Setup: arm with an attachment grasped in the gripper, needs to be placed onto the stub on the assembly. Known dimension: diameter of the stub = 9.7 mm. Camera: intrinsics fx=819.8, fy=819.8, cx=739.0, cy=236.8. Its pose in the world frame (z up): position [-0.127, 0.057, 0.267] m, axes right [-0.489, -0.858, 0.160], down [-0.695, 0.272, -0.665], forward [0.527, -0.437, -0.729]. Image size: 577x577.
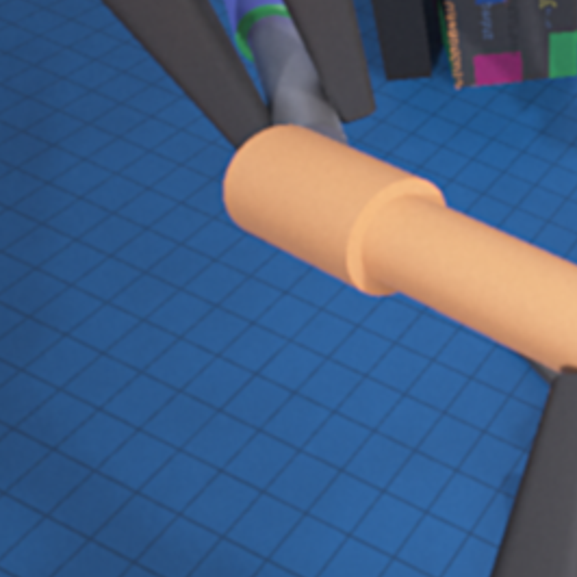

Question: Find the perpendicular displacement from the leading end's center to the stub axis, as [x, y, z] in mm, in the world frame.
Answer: [-0.3, -6.0, -2.9]
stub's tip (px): [315, 149]
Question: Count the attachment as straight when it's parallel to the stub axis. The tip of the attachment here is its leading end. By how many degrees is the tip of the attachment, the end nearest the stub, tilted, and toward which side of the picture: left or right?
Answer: 30.0° to the left
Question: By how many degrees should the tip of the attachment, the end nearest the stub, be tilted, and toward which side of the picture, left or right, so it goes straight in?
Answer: 30.0° to the right
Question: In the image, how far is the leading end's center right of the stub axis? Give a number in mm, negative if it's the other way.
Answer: -6.0
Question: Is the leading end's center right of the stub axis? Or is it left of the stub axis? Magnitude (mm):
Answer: left, 6.0 mm
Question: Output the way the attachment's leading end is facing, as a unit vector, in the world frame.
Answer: [0.85, 0.50, -0.16]
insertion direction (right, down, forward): [-0.50, -0.64, 0.59]
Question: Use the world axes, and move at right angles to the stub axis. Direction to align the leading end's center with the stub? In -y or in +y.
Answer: -y
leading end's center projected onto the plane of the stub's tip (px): [269, 143]
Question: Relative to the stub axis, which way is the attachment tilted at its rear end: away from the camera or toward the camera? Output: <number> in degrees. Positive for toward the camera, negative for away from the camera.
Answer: 5.9
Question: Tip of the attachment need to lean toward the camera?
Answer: Yes
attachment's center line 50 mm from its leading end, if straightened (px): [355, 443]
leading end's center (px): [279, 180]
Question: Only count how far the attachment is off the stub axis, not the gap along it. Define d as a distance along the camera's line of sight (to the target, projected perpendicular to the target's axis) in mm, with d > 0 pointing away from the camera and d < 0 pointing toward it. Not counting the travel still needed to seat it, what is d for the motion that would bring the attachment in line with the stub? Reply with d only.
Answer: 2.9
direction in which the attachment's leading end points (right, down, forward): [-0.87, -0.35, 0.35]
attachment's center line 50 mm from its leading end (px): [544, 307]
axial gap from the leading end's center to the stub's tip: 9.6 mm
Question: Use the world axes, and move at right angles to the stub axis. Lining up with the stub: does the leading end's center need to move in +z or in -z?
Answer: -z
